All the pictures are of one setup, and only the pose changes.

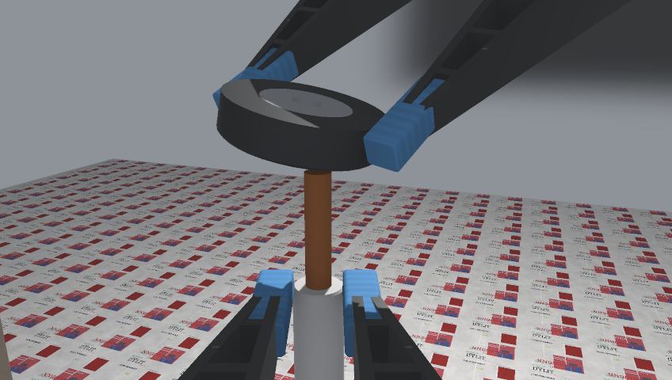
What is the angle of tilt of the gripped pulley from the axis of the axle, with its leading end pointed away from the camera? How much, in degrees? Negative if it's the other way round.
8.8

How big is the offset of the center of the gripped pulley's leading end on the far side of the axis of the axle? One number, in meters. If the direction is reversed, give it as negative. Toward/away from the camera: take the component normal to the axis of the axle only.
0.005

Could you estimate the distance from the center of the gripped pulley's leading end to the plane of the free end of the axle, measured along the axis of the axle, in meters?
0.007 m

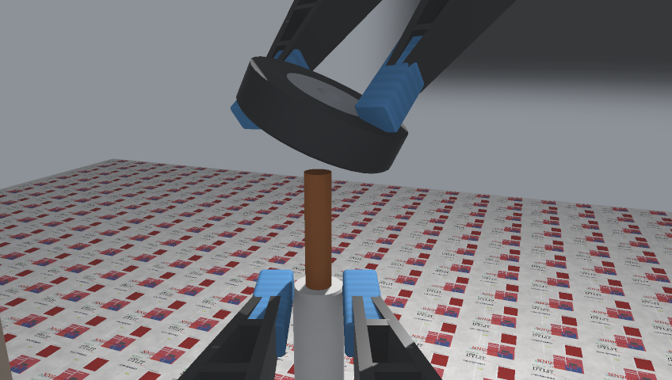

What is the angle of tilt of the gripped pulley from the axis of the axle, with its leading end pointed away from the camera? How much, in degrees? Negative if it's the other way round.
9.0

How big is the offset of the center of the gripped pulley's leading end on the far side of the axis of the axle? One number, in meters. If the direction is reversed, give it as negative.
0.003

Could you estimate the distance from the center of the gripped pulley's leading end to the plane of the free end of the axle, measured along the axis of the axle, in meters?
0.010 m

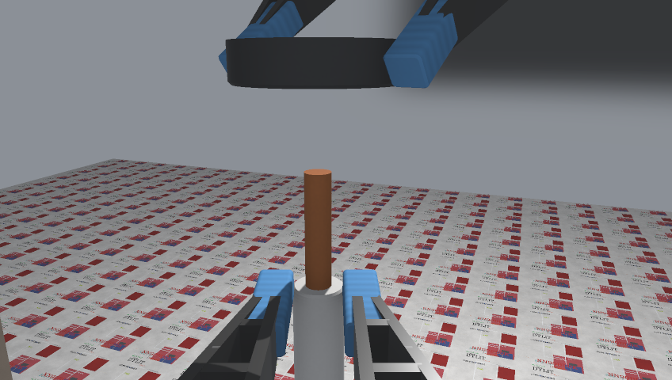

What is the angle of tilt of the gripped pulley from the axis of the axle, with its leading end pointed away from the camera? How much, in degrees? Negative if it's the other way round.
0.0

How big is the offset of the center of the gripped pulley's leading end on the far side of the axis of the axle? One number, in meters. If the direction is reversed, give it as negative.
0.000

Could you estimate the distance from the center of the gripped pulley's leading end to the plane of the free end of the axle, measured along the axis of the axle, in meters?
0.022 m
